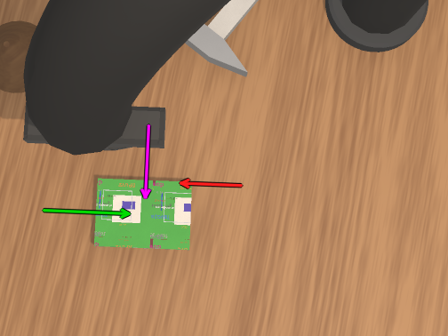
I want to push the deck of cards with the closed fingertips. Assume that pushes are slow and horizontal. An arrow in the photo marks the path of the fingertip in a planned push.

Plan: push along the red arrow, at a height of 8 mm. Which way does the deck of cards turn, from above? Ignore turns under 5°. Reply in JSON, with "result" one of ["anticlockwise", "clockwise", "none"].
{"result": "anticlockwise"}
